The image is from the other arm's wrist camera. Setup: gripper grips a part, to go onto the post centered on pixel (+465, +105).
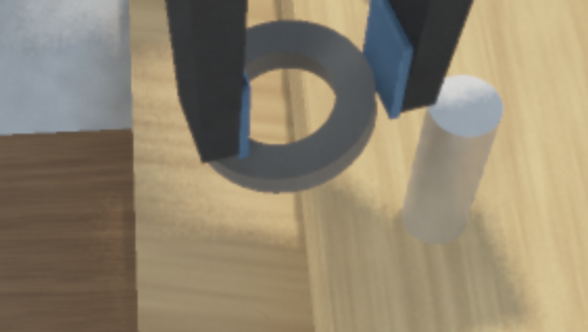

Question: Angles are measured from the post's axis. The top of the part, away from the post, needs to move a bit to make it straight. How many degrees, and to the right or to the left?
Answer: 9° to the right
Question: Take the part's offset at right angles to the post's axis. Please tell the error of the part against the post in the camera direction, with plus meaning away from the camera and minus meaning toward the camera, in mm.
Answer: -17.0 mm
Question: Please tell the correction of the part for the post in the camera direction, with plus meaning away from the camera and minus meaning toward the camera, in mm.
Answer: +17.0 mm
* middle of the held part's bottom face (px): (284, 113)
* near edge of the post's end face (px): (461, 136)
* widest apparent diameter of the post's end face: 76 px
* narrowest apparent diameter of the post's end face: 60 px
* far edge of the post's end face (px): (469, 76)
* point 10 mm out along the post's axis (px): (477, 65)
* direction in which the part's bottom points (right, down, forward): [0.16, 0.46, 0.87]
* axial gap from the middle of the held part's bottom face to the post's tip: 14.2 mm
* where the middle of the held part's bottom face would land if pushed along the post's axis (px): (280, 169)
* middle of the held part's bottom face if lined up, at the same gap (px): (482, 47)
